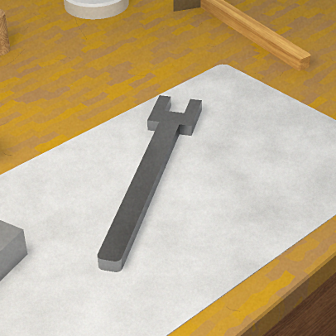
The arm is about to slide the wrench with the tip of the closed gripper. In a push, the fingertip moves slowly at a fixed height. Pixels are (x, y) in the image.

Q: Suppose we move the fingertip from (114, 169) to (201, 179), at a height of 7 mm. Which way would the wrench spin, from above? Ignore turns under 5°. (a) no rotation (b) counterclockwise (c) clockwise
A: b
